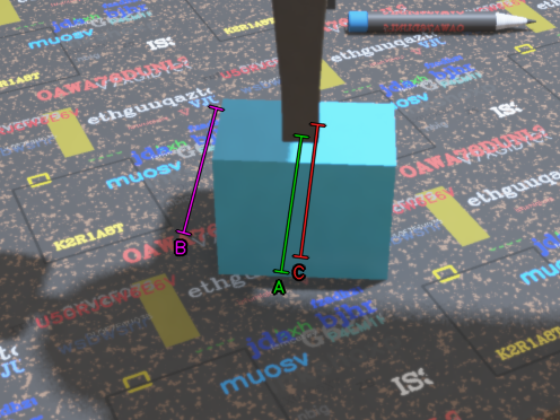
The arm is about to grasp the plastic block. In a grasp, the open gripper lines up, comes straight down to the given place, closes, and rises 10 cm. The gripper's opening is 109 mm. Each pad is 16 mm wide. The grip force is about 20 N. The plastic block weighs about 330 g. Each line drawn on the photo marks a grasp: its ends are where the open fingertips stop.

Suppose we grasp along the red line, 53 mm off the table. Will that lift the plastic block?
Yes
